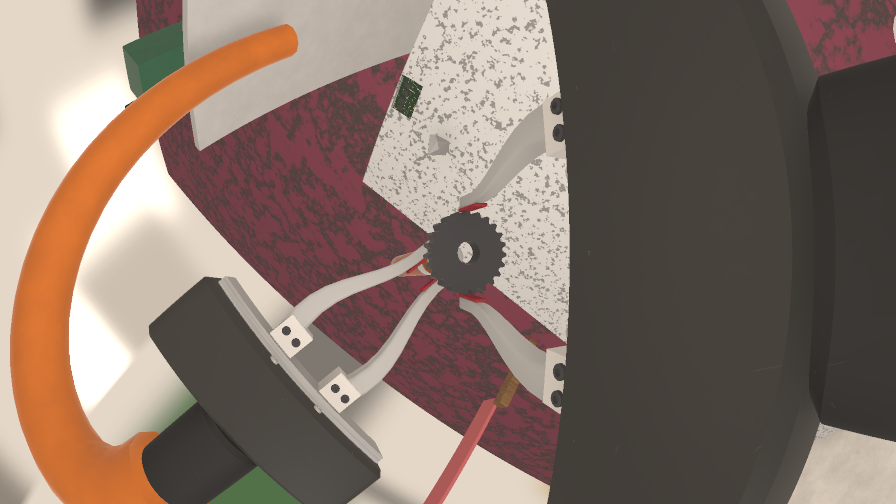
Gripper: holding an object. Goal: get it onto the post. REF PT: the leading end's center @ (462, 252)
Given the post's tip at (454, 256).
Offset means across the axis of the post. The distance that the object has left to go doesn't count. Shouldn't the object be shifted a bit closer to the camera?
Yes
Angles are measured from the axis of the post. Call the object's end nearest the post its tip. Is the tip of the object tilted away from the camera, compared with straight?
Yes
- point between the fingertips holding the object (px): (463, 252)
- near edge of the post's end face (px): (446, 258)
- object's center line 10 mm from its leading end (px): (468, 252)
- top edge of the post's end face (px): (452, 248)
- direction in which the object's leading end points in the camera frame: [-0.29, 0.02, 0.96]
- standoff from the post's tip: 4.9 mm
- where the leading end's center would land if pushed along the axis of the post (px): (458, 253)
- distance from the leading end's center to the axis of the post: 3.1 mm
